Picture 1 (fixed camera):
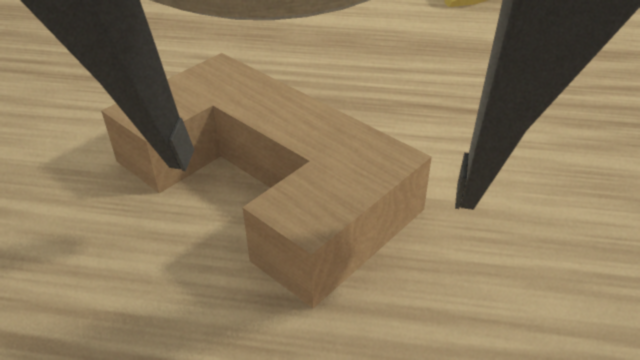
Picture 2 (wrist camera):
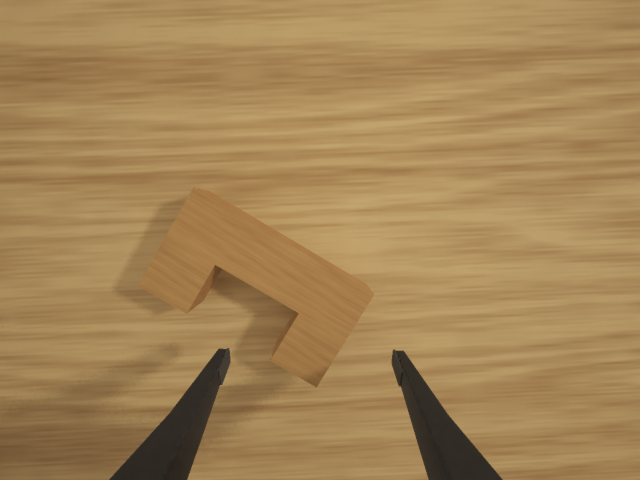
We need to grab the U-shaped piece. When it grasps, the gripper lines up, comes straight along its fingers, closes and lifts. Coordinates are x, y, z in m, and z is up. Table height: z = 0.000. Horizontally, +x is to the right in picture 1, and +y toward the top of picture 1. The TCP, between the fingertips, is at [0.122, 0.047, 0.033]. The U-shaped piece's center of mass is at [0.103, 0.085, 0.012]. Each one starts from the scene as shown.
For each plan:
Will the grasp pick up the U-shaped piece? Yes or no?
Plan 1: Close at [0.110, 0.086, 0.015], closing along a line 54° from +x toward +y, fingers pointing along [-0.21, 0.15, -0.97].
Yes
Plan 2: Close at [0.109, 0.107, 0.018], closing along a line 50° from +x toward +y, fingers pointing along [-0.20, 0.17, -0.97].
Yes
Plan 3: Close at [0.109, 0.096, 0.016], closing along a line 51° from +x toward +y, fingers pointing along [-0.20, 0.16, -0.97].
Yes
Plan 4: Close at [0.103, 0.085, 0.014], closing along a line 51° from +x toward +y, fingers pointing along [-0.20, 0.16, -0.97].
Yes
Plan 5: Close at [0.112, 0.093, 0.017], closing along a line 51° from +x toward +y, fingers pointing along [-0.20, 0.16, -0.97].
Yes
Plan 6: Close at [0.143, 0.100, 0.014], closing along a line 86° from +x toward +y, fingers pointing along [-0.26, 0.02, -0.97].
No
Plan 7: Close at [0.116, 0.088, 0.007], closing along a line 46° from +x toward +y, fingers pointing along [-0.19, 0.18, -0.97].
Yes
